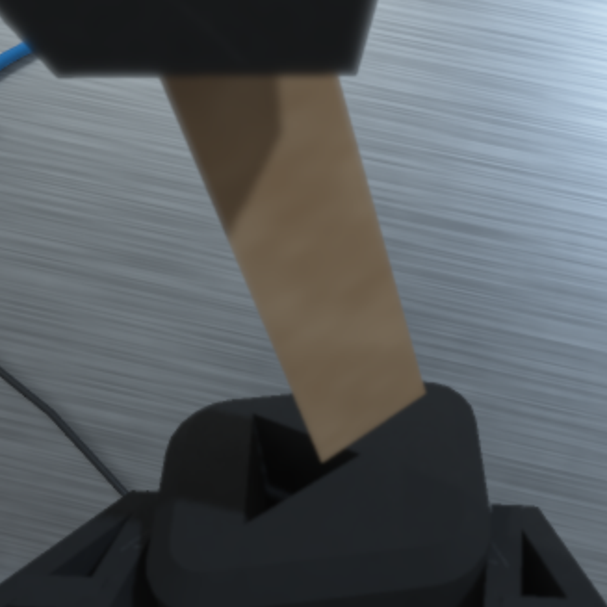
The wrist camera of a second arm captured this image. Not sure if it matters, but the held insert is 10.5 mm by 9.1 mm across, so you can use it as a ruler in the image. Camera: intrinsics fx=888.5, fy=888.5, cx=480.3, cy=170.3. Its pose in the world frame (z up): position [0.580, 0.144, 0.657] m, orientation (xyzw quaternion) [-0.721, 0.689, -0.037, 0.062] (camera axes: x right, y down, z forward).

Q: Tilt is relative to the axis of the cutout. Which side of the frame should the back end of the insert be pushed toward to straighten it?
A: Right
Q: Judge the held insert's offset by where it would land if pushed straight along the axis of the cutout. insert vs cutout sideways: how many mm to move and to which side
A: 7.3 mm, left
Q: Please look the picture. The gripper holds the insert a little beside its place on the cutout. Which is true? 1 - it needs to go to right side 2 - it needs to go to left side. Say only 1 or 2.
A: 2
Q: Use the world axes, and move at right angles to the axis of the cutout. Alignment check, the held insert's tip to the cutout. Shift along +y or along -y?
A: +y
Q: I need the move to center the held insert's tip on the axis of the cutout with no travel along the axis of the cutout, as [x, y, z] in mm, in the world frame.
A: [1.3, 8.3, -1.3]
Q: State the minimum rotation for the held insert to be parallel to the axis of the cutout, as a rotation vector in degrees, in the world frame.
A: [6, 1, -6]
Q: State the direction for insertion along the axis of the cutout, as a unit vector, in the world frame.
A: [-0.70, 0.00, -0.71]
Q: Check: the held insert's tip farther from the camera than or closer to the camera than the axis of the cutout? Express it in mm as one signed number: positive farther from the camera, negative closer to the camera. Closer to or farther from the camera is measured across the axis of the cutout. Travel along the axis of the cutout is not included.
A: -4.4
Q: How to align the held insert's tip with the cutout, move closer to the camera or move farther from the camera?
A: farther
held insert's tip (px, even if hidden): [359, 409]
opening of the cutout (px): [286, 462]
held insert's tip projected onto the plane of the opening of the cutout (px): [367, 483]
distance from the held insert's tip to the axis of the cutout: 8.5 mm
